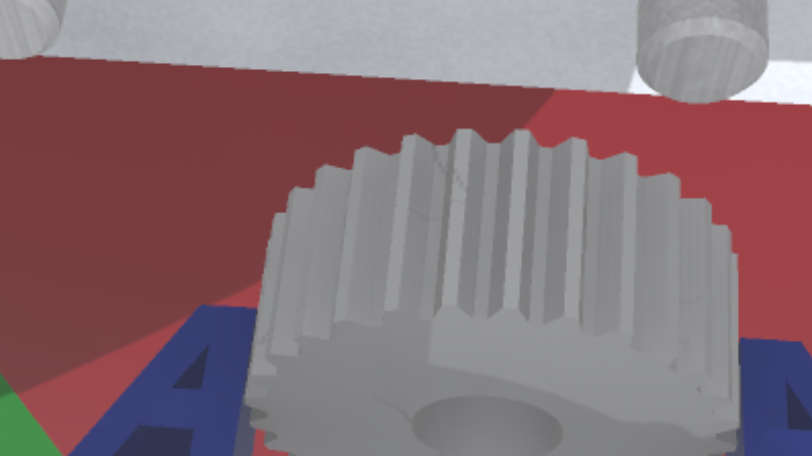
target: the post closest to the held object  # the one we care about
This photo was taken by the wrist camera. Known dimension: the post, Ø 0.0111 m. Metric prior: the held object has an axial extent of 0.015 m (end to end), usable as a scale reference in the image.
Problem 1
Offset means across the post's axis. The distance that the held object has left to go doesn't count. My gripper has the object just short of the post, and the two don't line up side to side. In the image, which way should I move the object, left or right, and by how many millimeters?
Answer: Right, 16.3 mm
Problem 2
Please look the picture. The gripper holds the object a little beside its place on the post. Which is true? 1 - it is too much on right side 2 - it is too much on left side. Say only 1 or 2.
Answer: 2
